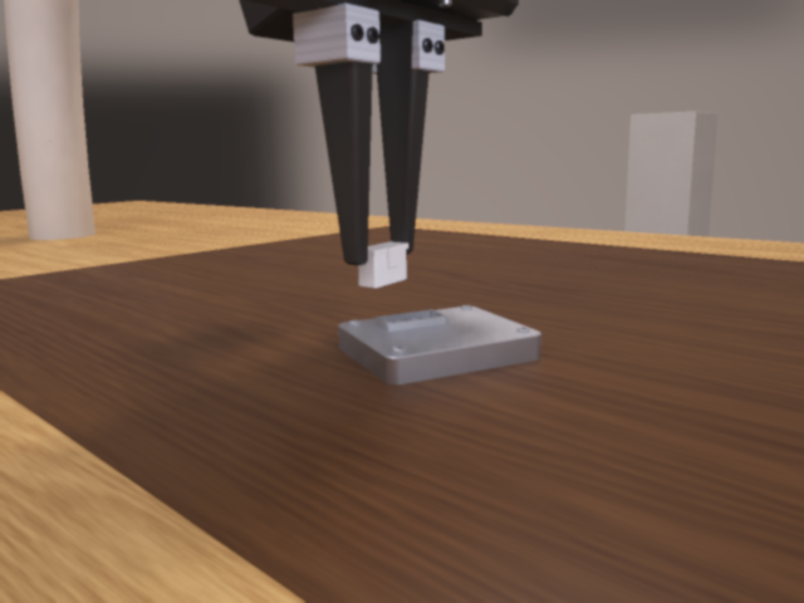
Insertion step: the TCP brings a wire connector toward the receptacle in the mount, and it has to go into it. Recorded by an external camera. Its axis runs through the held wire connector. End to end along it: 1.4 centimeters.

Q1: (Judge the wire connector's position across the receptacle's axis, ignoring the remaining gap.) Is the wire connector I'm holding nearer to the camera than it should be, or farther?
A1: It's farther than it should be.

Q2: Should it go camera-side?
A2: Yes.

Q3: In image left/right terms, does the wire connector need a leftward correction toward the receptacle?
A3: No

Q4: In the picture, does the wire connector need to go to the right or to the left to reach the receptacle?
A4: It needs to go to the right.

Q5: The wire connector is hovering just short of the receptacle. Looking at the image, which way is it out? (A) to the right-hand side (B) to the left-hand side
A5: B
